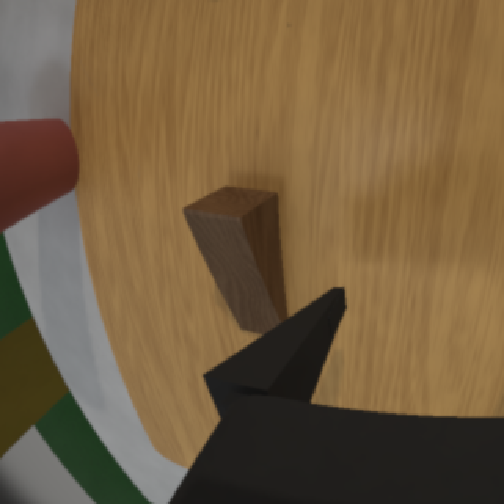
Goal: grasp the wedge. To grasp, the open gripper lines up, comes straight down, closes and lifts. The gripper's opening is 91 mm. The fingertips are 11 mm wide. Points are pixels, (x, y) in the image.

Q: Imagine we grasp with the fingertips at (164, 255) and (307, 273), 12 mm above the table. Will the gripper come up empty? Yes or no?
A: No
